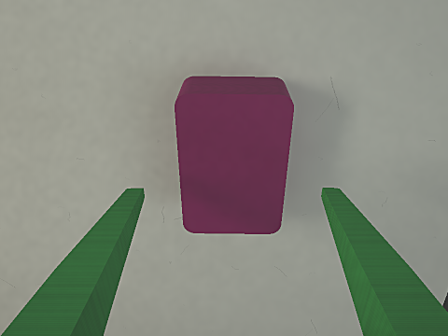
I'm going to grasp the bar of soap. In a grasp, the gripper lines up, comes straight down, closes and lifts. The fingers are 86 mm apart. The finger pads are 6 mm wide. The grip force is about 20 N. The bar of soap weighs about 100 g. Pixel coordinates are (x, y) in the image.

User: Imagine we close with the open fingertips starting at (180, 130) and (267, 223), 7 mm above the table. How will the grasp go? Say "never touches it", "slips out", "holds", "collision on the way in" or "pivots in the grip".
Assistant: collision on the way in
